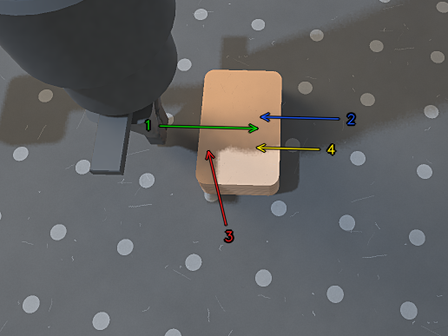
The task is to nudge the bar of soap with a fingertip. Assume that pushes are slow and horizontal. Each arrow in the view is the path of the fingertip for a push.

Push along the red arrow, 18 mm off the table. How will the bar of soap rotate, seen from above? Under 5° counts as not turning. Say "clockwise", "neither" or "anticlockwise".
clockwise

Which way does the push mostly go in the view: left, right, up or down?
up

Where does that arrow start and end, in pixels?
From [226, 224] to [208, 151]
